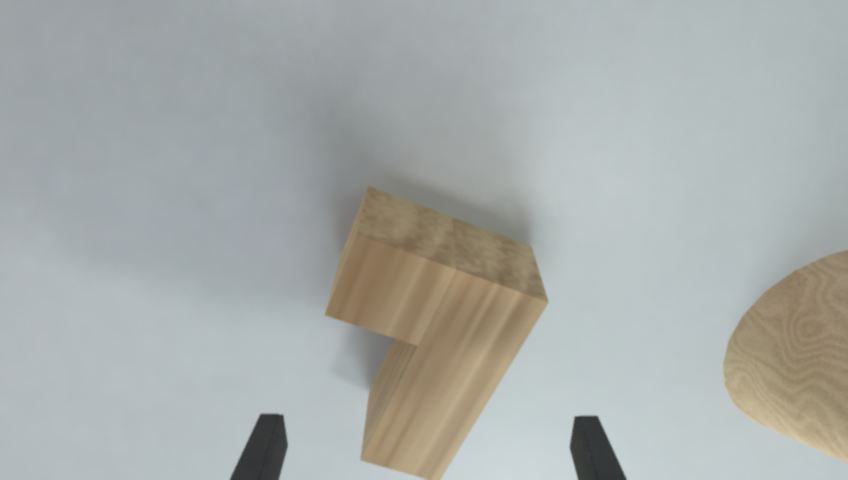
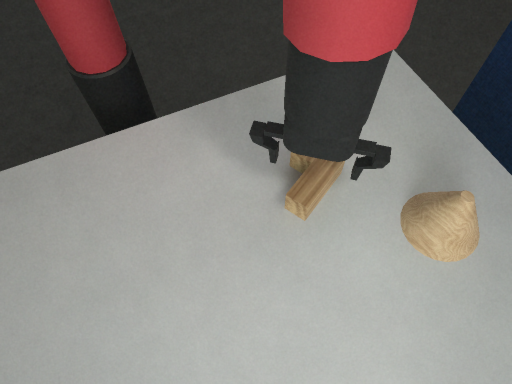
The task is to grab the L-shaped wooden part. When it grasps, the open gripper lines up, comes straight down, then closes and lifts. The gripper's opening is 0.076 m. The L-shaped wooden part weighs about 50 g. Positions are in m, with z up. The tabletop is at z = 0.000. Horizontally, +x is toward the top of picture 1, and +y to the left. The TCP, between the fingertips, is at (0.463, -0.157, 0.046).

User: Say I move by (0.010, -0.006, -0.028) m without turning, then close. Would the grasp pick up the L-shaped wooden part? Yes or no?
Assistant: Yes

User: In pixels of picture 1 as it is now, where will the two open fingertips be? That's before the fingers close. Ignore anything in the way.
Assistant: (321, 336) and (575, 337)

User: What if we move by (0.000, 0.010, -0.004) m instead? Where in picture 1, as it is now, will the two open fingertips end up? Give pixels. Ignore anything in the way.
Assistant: (252, 419) and (532, 420)

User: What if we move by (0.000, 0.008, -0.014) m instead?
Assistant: (270, 391) and (534, 393)

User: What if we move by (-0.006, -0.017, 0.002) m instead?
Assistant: (351, 454) and (635, 456)

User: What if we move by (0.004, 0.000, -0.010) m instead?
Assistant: (291, 393) and (566, 395)

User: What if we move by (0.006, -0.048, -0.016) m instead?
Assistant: (463, 372) and (731, 374)

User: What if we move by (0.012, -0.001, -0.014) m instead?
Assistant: (297, 361) and (571, 362)
